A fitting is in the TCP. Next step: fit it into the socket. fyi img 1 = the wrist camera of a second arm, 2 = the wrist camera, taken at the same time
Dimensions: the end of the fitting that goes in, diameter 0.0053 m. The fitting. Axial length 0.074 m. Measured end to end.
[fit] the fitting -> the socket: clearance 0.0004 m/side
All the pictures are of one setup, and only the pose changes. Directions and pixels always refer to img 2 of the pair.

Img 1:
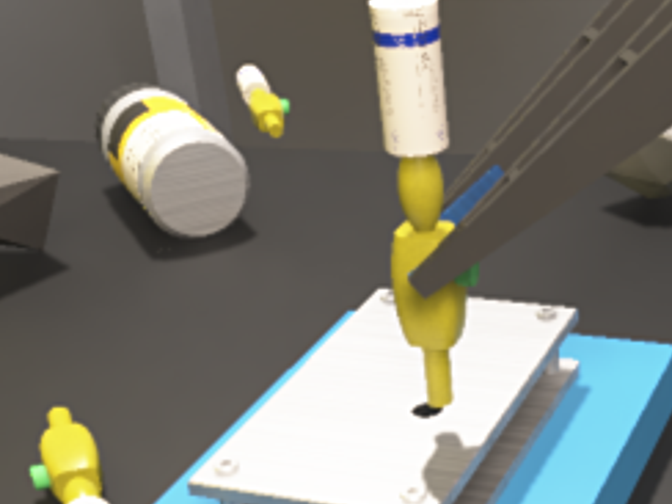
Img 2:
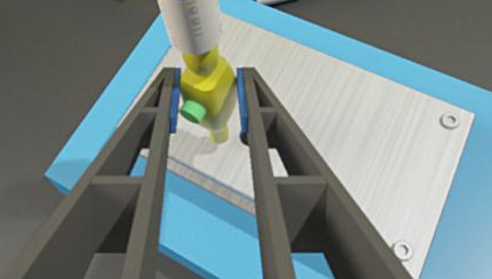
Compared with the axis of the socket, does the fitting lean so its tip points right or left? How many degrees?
0 degrees

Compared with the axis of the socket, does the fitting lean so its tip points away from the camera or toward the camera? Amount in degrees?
0 degrees
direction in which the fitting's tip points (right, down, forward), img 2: [0.11, 0.58, 0.80]

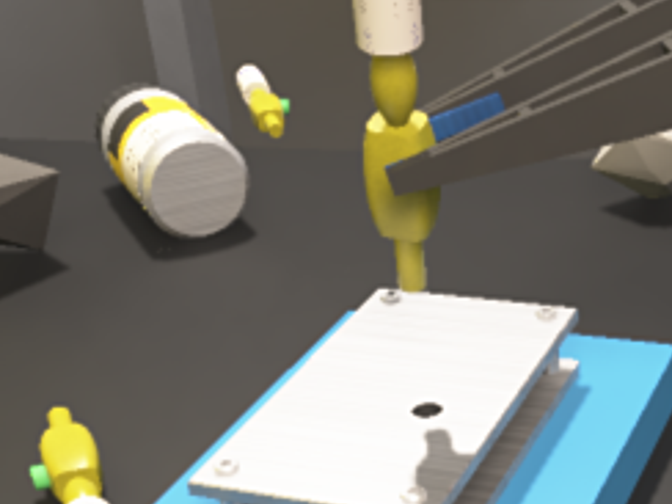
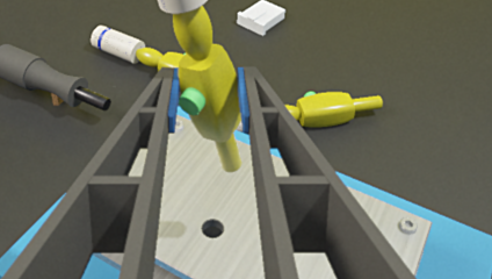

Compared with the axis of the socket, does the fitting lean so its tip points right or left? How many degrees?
right, 13 degrees

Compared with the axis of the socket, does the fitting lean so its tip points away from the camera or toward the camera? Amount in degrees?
0 degrees
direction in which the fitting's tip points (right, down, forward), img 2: [0.22, 0.83, 0.51]

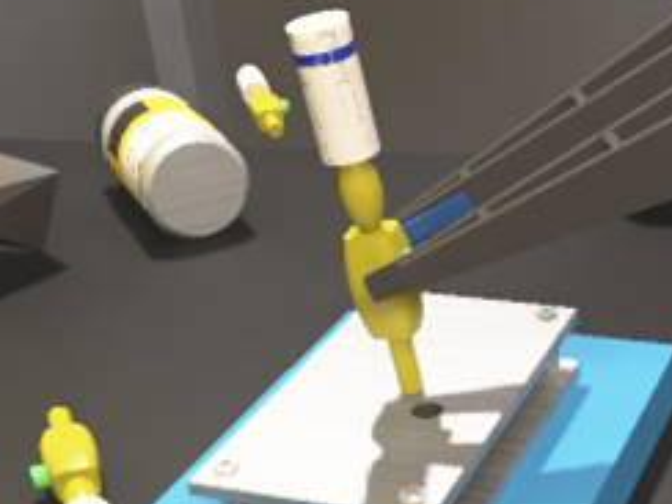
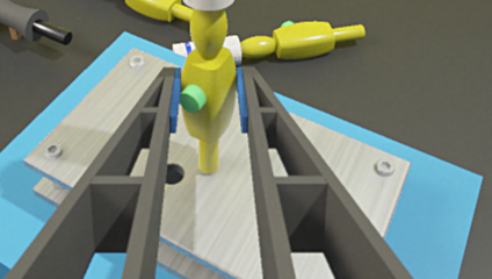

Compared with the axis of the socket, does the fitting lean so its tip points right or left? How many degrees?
0 degrees

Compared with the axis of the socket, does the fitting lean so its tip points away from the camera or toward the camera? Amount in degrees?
toward, 7 degrees
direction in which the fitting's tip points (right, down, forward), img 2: [0.00, 0.85, 0.53]

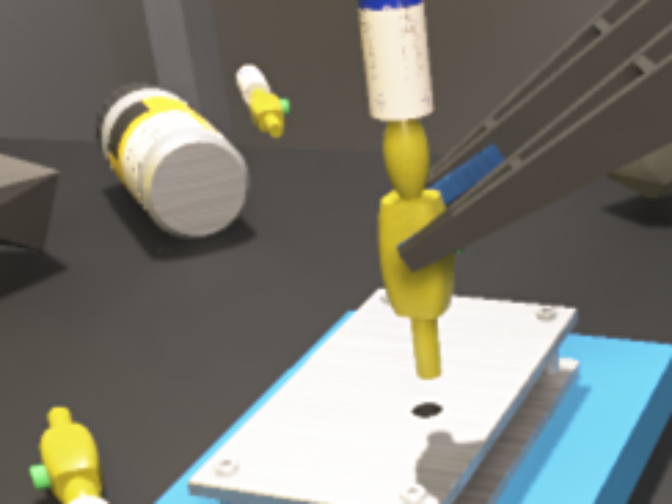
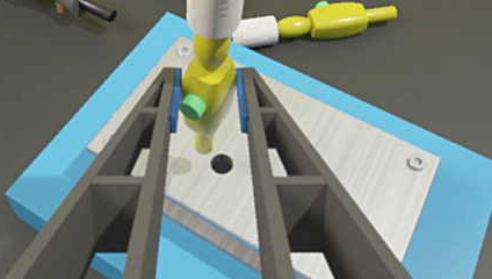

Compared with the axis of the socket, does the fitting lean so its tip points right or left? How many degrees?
left, 3 degrees

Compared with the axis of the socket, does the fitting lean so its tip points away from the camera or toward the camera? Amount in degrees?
0 degrees
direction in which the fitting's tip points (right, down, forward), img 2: [-0.05, 0.69, 0.73]
